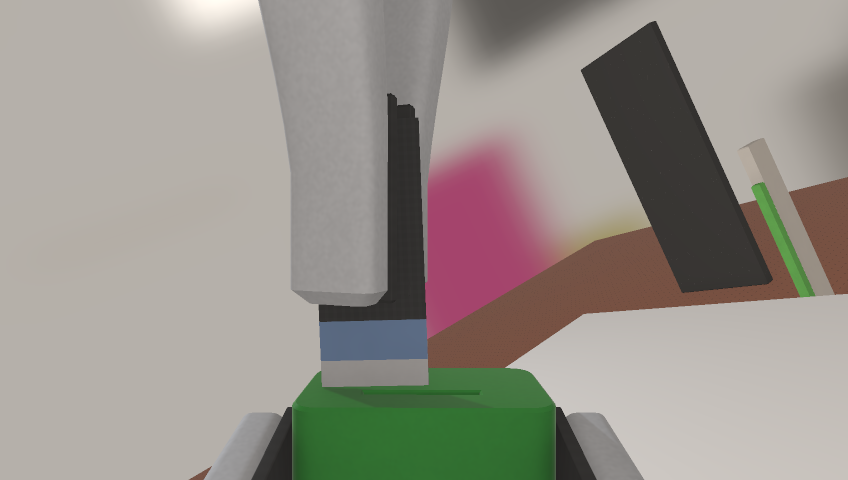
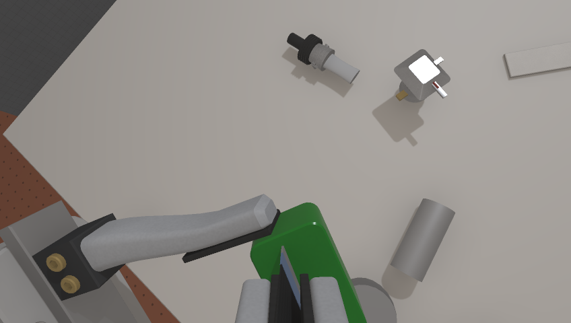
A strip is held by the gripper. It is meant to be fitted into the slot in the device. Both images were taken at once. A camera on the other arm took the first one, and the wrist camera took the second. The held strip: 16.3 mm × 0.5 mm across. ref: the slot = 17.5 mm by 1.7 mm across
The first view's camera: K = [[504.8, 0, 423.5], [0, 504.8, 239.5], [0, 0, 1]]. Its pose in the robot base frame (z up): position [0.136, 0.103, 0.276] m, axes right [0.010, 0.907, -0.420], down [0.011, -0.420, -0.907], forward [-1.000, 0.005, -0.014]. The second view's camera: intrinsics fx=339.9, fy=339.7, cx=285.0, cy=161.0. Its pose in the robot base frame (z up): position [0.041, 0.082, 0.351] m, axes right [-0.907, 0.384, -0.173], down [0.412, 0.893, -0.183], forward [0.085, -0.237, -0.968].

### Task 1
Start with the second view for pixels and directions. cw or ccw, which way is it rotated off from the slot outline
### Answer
cw
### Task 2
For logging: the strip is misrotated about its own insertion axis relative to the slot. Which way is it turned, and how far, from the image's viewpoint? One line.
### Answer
clockwise 3 degrees
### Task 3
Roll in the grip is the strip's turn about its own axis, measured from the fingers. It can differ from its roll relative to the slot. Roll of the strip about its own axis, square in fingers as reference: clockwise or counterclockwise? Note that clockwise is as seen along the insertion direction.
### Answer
Counterclockwise
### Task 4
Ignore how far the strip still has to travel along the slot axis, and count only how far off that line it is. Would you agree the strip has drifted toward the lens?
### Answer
Yes
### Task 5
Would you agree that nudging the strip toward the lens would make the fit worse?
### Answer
Yes
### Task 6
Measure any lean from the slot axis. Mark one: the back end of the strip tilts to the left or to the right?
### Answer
left
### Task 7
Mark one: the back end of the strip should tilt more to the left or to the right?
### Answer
right
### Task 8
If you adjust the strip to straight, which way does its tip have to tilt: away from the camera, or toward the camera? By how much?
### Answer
Toward the camera, 2 degrees
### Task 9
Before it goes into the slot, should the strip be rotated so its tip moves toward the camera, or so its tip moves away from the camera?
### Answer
It should be rotated so its tip moves toward the camera.
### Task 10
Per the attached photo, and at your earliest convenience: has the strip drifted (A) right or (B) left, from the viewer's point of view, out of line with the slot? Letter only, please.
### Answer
B
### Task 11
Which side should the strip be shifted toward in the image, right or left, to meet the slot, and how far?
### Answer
Right, 0.9 mm
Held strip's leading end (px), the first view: (375, 385)
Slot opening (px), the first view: (421, 392)
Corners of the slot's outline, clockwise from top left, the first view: (363, 390), (479, 390), (480, 394), (361, 393)
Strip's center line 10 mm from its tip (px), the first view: (372, 320)
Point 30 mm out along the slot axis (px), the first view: (421, 190)
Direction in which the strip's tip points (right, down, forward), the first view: [0.04, 1.00, 0.03]
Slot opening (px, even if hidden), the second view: (297, 295)
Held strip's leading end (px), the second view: (293, 272)
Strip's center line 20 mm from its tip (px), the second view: (292, 321)
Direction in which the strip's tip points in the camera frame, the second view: [0.03, -0.18, 0.98]
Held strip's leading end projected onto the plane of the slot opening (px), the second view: (293, 271)
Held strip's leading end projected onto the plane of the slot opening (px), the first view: (375, 388)
